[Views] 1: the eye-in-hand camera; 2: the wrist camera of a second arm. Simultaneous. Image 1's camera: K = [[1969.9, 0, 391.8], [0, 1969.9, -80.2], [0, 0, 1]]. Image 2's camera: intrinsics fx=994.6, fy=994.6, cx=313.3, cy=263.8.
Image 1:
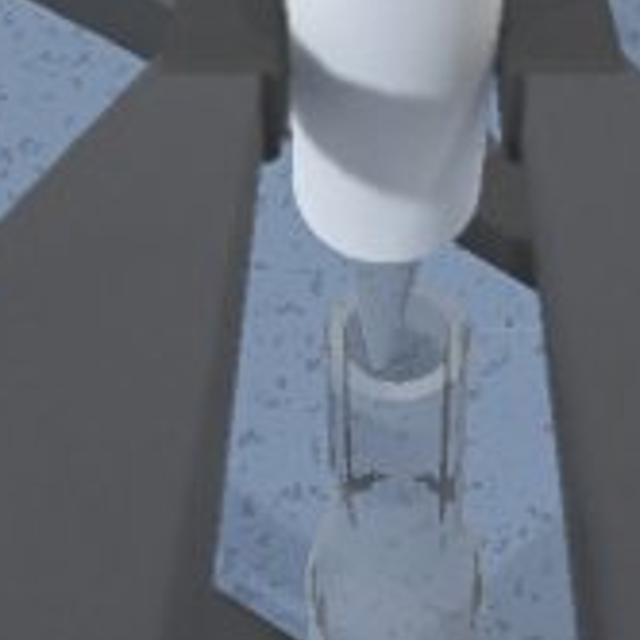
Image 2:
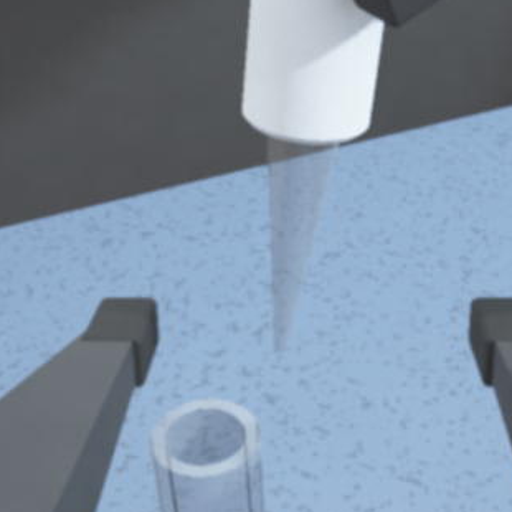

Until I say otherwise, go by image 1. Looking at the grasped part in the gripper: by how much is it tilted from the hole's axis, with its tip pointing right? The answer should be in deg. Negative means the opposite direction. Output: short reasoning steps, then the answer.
Tip at (379, 360)
50 mm back along its center line: (389, 104)
If it were straight, that would be at (376, 33)
The difference has a component of 13.0 px right
At about 11.52 px/mm, that's 13.0 / 11.52 = 1.1 mm
Its top leans asin(1.1 / 50) = 1° that way, so its tip points left
=> -1
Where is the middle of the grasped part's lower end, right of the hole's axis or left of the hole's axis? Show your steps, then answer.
Tip at (379, 360), hole at (397, 336)
Gap along the axis ≈ 13.6 mm
Pushed straight in, it lands at (379, 432)
Its miss has a component of 17.3 px left
Scale that way ≈ 8.89 px/mm
Offset = 17.3 / 8.89 = 1.9 mm
=> Left
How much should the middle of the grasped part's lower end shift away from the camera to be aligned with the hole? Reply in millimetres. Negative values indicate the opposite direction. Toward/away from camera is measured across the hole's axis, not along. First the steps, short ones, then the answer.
Image 1: tip at (379, 360), hole at (397, 336)
Image 2: tip at (279, 348), hole at (205, 436)
Let g be the gap along the axis, d the offset away from image 1's camera, and s the offset to the right in image 1
s ≈ -1.9 mm
In image 1 it looks -2.5 mm out along the axis: 0.57 g + 0.82 d + 0.01 s = -2.5
In image 2 it looks 11.5 mm out along the axis: 0.72 g - 0.23 d + 0.65 s = 11.5
Solving: g = 13.7 mm, d = -12.5 mm
=> 12.5
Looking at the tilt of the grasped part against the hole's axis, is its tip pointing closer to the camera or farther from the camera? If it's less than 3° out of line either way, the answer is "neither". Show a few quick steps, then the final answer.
If it were straight, the grasped part would be seen about 34° from end-on
It's seen about 25° from end-on
Its top leans 34 - 25 = 9° closer to the camera, so its tip points farther from the camera
=> Farther
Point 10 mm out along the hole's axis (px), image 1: (397, 283)
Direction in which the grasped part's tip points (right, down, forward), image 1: [-0.02, 0.61, 0.79]
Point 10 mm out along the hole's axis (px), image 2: (199, 387)
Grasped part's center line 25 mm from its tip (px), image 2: (296, 199)
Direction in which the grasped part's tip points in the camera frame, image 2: [-0.11, 0.87, 0.48]
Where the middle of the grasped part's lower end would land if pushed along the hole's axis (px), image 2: (282, 415)
